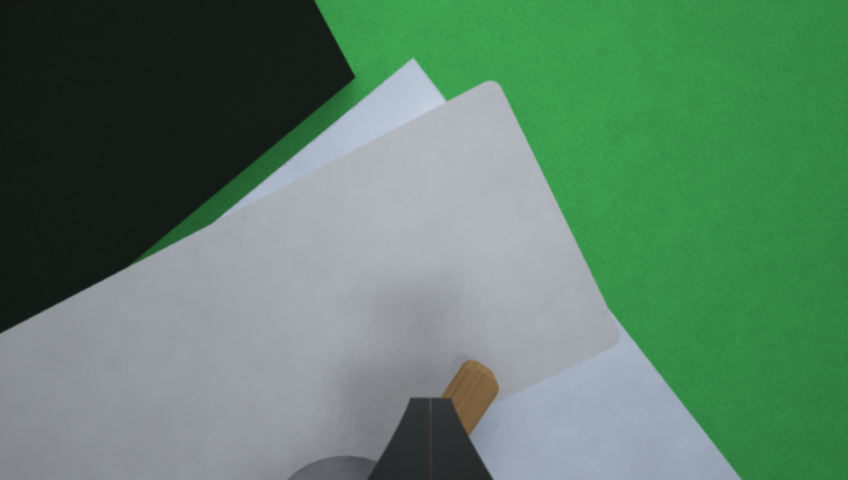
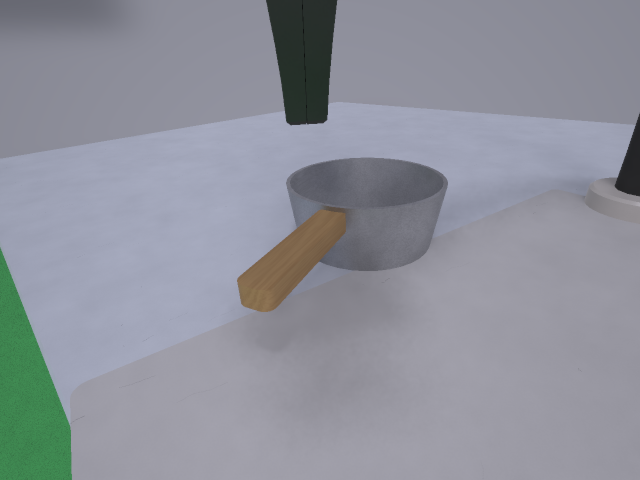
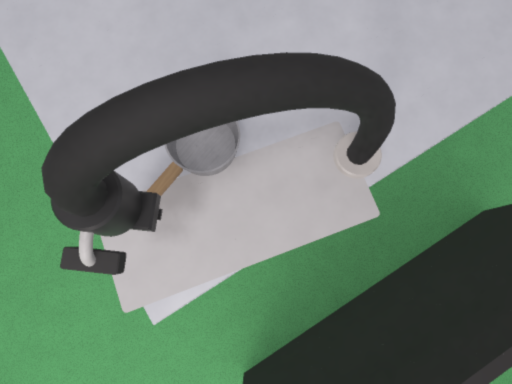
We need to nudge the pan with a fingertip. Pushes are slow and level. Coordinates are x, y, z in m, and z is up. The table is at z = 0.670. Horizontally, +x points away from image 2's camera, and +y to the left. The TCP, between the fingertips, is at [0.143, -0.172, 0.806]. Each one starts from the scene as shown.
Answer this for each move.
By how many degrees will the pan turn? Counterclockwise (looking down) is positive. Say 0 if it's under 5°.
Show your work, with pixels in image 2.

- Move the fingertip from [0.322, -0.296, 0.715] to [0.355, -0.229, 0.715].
Center of mass: [361, 218]
Path: [455, 187] to [376, 179]
Looking along the push, its line passes 0.046 m right of the center of mass.
Pushing on the right turns it counterclockwise.
Answer: 32

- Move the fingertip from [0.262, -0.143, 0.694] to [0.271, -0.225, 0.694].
Center of mass: [361, 218]
Path: [283, 244] to [384, 235]
Looking along the push, its line passes 0.043 m right of the center of mass.
Pushing on the right turns it counterclockwise.
Answer: 38
